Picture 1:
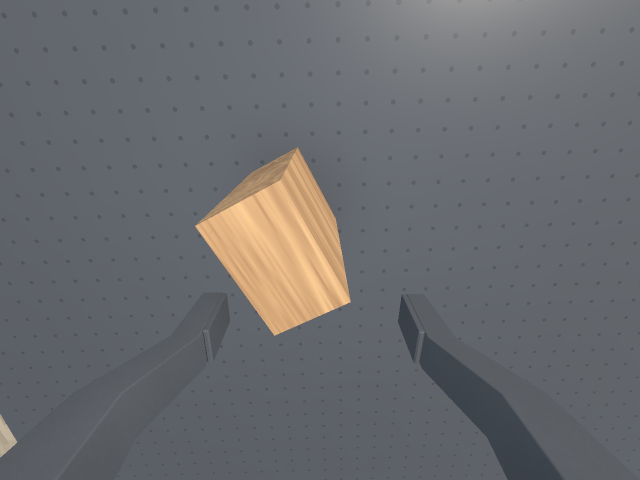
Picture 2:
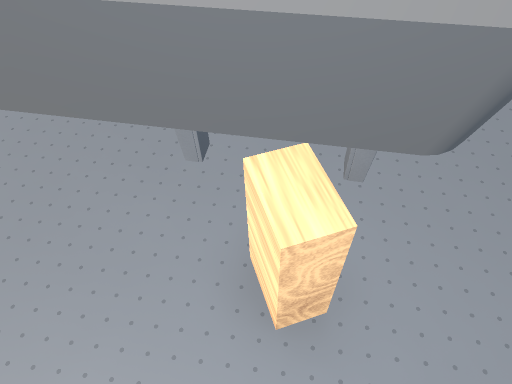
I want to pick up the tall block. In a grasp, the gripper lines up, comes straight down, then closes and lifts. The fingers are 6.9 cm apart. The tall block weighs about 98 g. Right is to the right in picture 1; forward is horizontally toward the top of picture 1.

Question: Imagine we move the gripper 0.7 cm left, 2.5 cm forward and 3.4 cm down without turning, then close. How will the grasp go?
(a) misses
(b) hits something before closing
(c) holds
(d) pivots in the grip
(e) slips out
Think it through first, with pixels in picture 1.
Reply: Open fingertips: [226, 220] and [371, 221]
Their height above the table: 5.5 cm
Way in: clear.
The fingers overlap it by 4.2 cm from their tips.
Width at the pads: 3.9 cm
Once gripped, the pads press on it about 10° from head-on.
Weight: about 98 g
Center of mass: [288, 221], 0.3 cm horizontally from the middle of where it's gripped
The pads can hold that.
Answer: c

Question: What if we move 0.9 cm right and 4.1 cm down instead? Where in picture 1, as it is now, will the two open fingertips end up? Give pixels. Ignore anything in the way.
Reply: [266, 261] and [397, 262]
